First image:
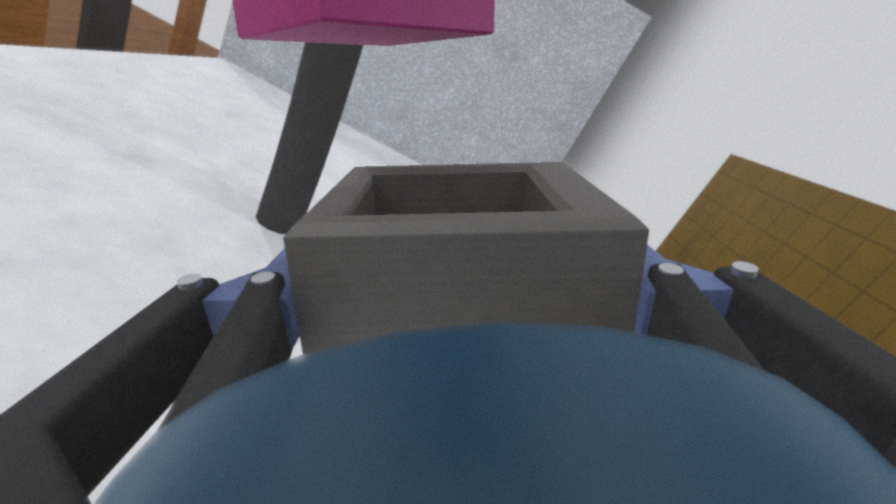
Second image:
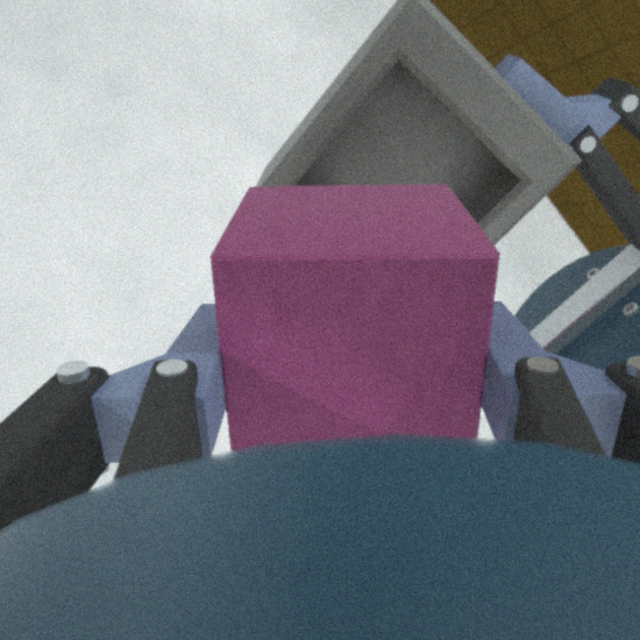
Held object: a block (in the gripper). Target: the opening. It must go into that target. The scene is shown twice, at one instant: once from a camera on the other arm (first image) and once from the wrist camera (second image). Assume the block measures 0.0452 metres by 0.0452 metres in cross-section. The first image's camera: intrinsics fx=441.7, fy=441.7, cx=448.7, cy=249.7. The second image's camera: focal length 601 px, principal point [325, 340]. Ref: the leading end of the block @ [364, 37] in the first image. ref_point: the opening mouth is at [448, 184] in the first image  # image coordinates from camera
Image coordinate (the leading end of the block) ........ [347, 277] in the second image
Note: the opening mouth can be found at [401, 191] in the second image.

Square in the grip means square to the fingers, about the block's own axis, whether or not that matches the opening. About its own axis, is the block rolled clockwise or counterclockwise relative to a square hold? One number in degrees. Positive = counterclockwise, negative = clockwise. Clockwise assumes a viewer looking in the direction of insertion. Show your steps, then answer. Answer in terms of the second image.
Across its leading end, its midline runs from [258, 278] to [436, 276]
Square in the fingers, that would run from [258, 278] to [436, 276]
So it's rolled about 0°
Answer: 0

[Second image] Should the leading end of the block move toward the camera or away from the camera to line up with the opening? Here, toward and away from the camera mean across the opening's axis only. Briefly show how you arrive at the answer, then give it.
The second image: leading end at [347, 277], opening at [401, 191]
The first image: leading end at [364, 37], opening at [448, 184]
Let g be the gap along the axis, d the offset away from the second image's camera, and s the offset to the right in the second image
s ≈ -18.8 mm
In the second image it looks 13.5 mm out along the axis: 0.26 g + 0.95 d + 0.2 s = 13.5
In the first image it looks 36.5 mm out along the axis: 0.97 g - 0.18 d - 0.13 s = 36.5
Solving: g = 36.6 mm, d = 8.1 mm
Answer: Toward

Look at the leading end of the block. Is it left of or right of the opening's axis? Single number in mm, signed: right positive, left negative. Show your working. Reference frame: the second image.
Leading end at [347, 277], opening at [401, 191]
Gap along the axis ≈ 36.5 mm
Pushed straight in, it lands at [345, 232]
Its miss has a component of 63.9 px left
Scale that way ≈ 3.41 px/mm
Offset = 63.9 / 3.41 = 18.7 mm
Answer: -18.7

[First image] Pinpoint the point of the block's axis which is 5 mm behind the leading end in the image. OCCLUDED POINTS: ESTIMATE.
[362, 14]

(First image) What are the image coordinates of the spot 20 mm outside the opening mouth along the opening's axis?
[447, 106]

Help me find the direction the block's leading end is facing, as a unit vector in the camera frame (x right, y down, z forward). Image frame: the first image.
[0.01, 0.93, 0.36]

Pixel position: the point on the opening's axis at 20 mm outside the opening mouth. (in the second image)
[409, 209]

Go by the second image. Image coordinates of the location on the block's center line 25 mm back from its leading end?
[350, 319]

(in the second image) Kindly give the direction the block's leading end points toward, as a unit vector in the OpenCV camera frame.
[0.01, -0.45, 0.89]

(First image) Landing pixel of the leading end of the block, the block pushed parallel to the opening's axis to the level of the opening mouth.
[376, 182]
